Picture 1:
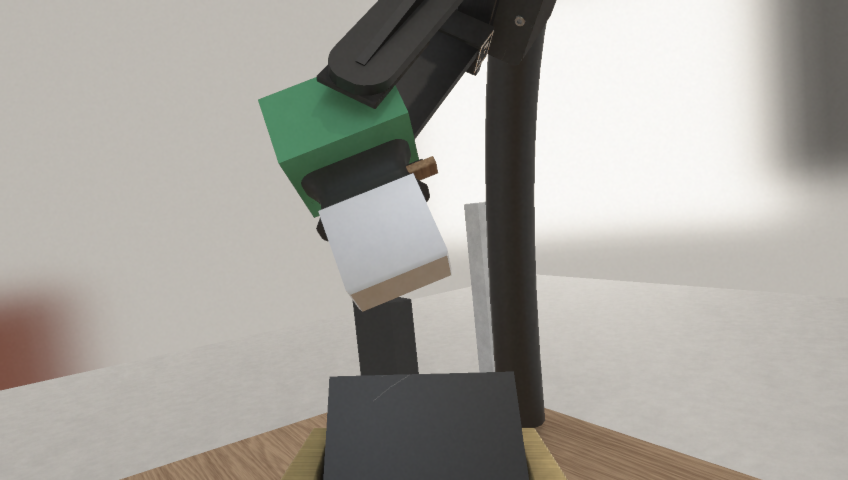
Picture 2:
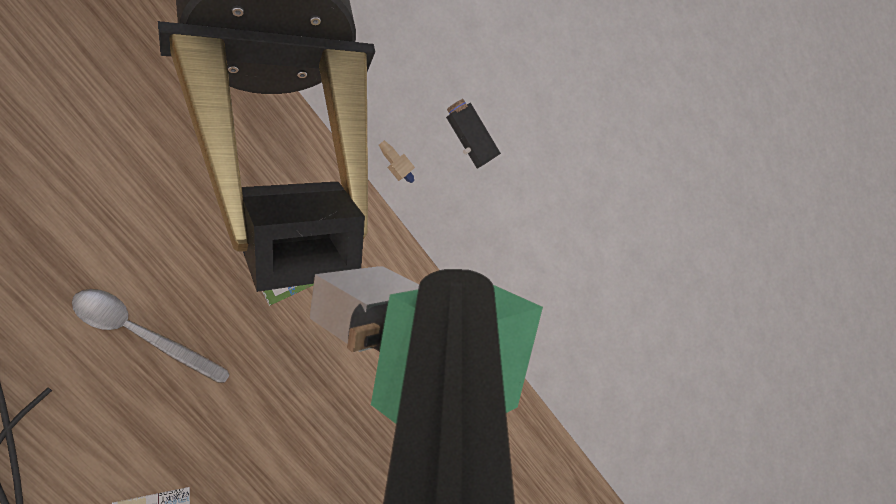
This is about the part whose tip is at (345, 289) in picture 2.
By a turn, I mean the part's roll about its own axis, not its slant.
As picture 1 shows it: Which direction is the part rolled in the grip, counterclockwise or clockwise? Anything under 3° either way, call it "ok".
Counterclockwise
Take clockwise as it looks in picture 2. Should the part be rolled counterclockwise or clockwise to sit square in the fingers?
Counterclockwise
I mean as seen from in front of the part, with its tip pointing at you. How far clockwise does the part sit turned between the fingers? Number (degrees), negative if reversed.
-16.5
